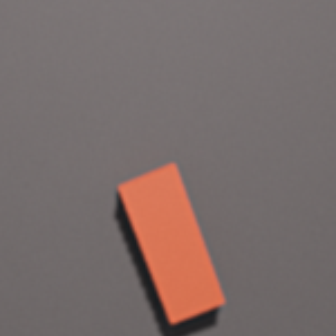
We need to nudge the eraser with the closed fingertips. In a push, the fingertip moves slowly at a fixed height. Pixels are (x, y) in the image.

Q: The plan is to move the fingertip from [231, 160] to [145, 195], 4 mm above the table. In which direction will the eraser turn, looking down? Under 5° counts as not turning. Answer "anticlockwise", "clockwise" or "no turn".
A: anticlockwise

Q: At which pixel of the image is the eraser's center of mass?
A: [171, 244]
